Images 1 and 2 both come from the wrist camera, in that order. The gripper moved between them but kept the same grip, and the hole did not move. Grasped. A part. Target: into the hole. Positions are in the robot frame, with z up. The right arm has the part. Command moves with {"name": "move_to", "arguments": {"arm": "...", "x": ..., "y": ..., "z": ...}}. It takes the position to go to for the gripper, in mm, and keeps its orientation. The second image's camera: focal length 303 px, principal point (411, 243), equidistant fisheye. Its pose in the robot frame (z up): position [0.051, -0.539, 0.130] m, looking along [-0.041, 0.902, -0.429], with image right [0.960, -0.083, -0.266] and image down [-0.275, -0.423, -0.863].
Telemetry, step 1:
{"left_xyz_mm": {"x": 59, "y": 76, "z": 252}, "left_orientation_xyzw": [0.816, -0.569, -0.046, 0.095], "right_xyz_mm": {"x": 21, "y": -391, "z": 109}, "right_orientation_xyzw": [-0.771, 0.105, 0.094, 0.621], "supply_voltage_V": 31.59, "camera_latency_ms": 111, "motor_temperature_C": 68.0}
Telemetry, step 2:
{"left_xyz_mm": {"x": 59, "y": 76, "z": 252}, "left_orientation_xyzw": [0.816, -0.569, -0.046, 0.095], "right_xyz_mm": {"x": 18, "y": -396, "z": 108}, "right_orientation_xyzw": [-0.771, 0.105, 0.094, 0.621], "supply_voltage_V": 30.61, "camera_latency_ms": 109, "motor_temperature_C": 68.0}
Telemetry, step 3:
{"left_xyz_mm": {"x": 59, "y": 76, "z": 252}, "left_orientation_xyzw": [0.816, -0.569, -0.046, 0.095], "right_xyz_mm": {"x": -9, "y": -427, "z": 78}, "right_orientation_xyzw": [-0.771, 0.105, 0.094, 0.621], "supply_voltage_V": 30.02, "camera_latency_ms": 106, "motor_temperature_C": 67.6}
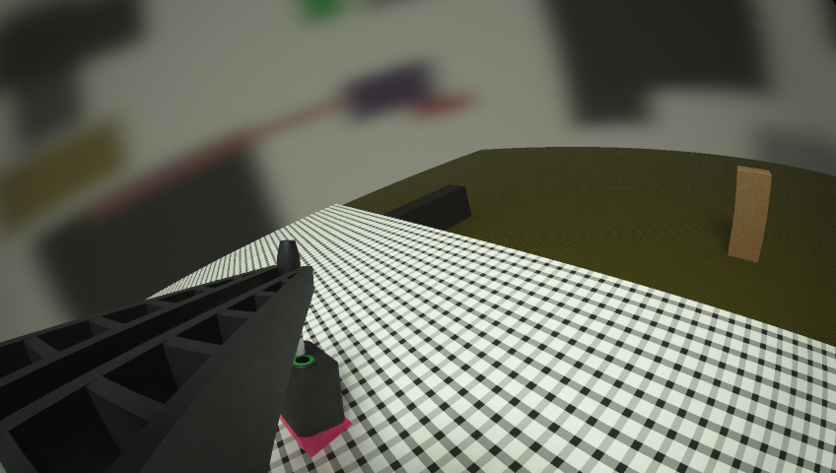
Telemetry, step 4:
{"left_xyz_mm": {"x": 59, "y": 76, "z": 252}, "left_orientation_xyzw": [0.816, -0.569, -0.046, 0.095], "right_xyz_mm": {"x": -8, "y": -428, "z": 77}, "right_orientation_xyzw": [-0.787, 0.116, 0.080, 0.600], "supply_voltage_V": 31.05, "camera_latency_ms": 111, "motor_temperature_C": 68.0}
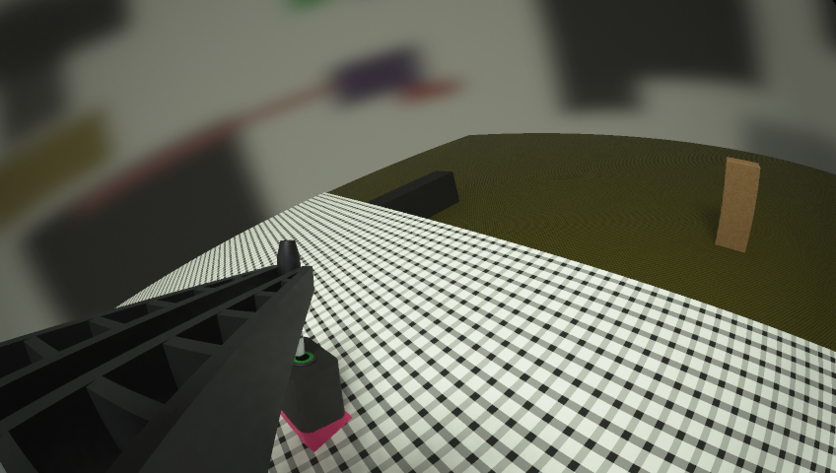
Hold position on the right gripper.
{"name": "move_to", "arguments": {"arm": "right", "x": -8, "y": -428, "z": 77}}
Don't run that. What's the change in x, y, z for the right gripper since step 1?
{"x": -29, "y": -37, "z": -32}
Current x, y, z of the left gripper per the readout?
{"x": 59, "y": 76, "z": 252}
